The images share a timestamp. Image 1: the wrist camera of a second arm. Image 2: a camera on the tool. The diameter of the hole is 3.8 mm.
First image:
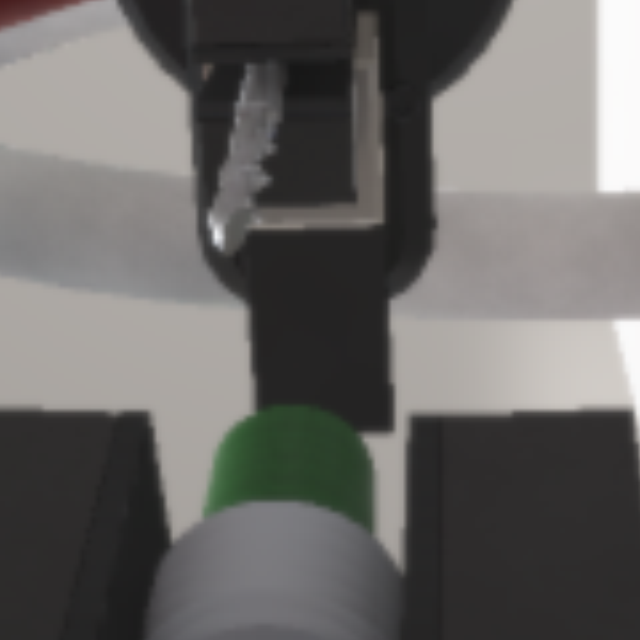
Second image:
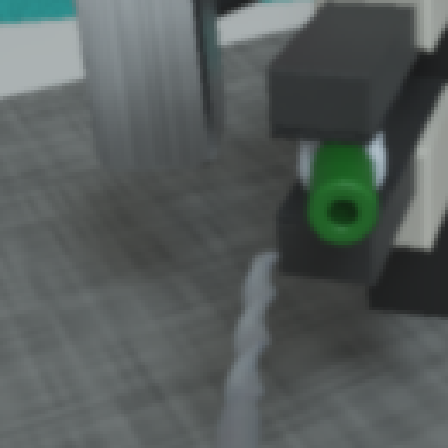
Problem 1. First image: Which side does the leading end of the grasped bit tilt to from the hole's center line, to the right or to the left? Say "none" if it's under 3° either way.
none

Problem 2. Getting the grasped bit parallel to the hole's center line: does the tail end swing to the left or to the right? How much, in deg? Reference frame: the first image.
1° right

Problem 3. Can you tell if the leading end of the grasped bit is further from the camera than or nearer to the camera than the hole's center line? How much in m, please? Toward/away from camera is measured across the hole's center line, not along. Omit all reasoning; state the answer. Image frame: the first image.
0.007 m nearer

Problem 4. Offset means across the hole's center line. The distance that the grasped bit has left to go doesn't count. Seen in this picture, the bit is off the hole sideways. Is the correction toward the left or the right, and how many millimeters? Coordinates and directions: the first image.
Toward the right, 6 mm

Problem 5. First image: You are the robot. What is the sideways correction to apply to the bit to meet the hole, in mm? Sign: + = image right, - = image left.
+6 mm
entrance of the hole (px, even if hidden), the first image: x=294, y=474
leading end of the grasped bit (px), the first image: x=235, y=231
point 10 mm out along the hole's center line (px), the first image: x=301, y=402
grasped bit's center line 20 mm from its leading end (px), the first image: x=251, y=149
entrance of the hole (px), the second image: x=342, y=214
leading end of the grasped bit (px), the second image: x=264, y=259
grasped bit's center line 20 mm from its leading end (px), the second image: x=249, y=361
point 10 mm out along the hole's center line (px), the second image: x=343, y=253
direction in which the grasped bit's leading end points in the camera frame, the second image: [0.04, -0.22, 0.97]
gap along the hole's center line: 0.019 m
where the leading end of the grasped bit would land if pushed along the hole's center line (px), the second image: x=273, y=186
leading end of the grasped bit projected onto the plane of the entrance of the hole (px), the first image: x=207, y=335
